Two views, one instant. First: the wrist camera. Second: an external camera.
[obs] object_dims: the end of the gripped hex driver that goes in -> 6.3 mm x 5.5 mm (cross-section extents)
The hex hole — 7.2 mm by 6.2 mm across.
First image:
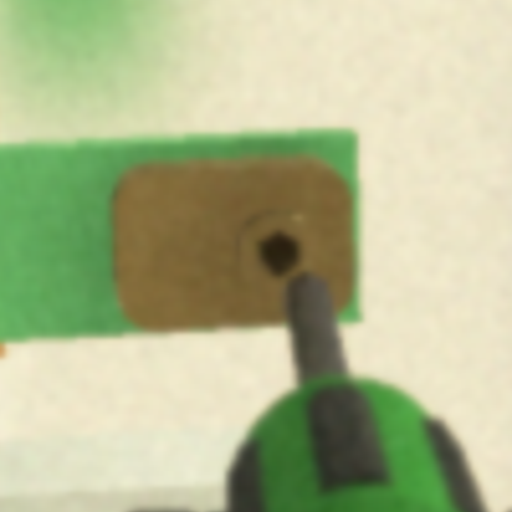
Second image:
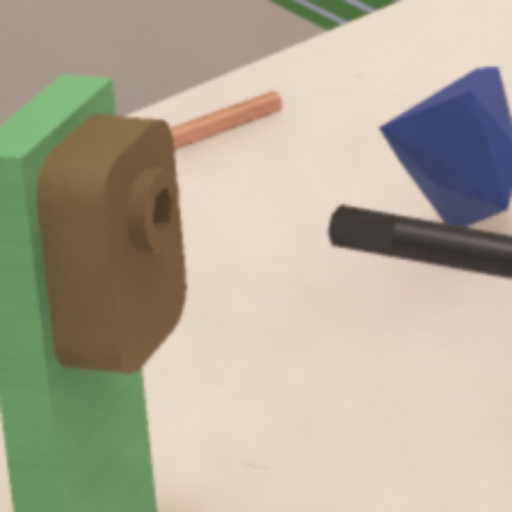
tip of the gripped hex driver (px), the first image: (305, 292)
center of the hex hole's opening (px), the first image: (278, 254)
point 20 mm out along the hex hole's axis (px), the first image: (297, 281)
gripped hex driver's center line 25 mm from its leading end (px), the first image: (314, 334)
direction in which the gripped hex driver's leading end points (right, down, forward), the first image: [0.00, -0.20, 0.98]
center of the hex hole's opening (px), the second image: (162, 210)
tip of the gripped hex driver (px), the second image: (334, 224)
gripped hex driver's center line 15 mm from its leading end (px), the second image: (430, 242)
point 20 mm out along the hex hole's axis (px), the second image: (288, 220)
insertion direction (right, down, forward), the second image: [-0.98, -0.06, 0.17]
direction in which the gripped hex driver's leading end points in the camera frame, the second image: [-0.98, -0.16, 0.14]
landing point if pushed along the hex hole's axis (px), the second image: (162, 210)
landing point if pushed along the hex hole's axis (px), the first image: (278, 254)

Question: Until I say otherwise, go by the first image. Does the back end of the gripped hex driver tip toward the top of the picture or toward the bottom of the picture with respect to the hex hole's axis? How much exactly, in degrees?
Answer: 0°

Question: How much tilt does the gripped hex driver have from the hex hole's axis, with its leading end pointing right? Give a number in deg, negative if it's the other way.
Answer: 6
